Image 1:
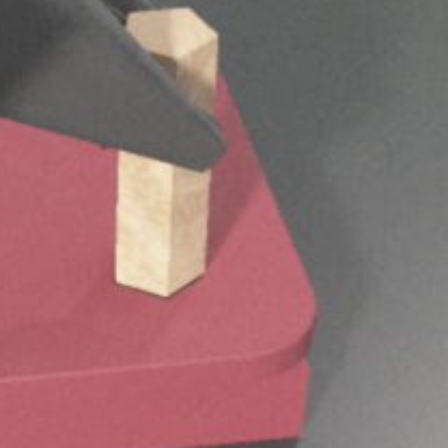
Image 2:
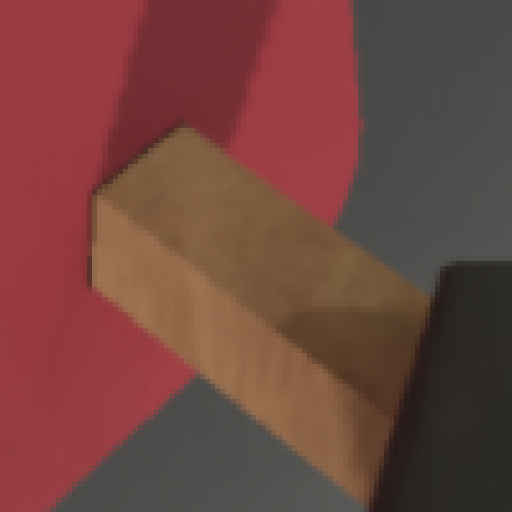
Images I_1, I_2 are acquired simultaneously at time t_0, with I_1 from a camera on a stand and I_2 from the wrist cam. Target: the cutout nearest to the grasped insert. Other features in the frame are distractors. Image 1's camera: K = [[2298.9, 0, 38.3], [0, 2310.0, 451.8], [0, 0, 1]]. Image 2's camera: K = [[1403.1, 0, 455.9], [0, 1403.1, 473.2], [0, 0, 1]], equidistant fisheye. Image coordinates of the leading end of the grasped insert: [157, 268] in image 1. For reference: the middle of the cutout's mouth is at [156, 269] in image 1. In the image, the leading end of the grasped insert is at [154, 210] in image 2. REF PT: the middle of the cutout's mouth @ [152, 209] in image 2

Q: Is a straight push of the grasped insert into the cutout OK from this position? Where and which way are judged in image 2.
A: Yes. It's lined up and straight, so push it straight in.
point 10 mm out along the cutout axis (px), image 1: [159, 216]
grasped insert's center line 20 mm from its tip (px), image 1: [161, 159]
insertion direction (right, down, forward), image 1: [-0.01, 0.76, 0.66]
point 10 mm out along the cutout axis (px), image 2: [243, 276]
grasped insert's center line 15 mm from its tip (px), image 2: [293, 315]
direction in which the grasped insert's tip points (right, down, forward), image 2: [-0.75, -0.58, 0.32]
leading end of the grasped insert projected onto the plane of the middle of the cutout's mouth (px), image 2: [152, 208]
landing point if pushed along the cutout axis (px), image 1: [157, 269]
